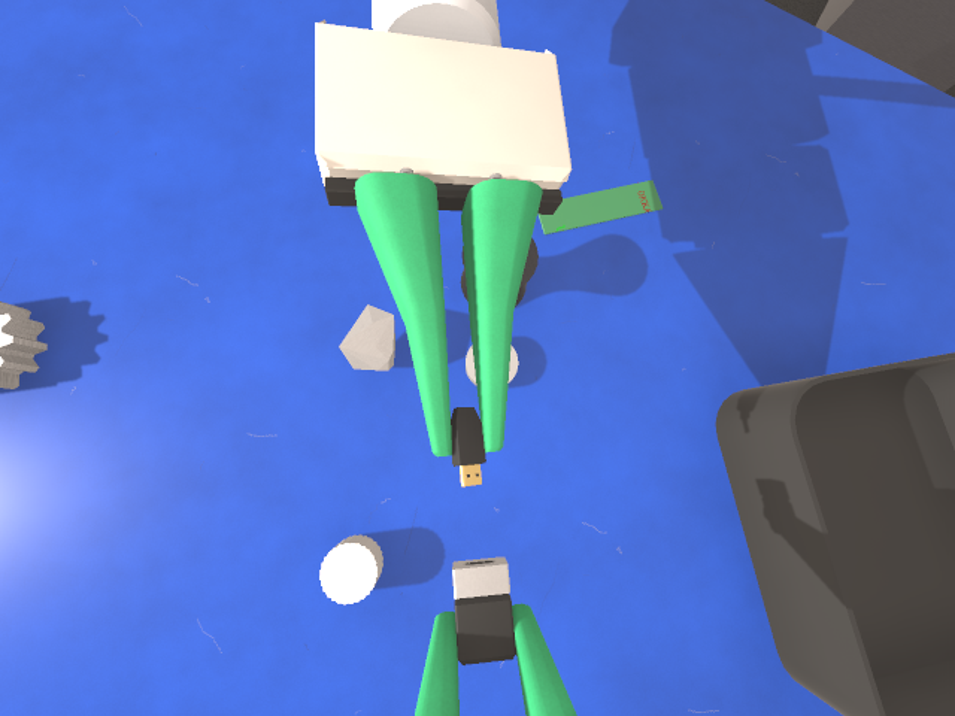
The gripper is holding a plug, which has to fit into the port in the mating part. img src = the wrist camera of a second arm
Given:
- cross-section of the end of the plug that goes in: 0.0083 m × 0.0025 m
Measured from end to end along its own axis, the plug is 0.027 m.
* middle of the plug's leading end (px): [471, 485]
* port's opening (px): [479, 562]
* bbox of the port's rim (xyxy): [465, 560, 493, 564]
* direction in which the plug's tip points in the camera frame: [0.11, 0.96, -0.27]

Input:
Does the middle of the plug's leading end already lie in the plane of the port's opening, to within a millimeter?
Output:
no
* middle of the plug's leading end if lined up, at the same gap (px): [473, 485]
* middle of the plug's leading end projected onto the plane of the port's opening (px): [477, 559]
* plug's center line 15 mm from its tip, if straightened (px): [468, 441]

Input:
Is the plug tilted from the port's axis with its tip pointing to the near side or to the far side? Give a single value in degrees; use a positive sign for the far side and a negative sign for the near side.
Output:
0

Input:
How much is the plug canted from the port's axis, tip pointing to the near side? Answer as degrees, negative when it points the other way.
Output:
0

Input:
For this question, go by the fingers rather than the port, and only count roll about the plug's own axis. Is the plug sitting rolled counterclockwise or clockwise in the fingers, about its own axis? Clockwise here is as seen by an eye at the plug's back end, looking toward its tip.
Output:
counterclockwise

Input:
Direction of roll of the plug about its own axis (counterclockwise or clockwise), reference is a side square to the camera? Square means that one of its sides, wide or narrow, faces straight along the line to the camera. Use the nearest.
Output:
counterclockwise

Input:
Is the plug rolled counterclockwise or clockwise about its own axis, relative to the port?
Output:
counterclockwise

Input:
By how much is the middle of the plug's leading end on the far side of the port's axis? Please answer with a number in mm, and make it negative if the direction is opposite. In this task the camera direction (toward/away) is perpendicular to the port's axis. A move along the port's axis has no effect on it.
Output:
5

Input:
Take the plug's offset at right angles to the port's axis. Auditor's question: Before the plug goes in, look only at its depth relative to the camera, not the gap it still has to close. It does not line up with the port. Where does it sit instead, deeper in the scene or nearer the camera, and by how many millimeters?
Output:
Deeper in the scene, 5 mm
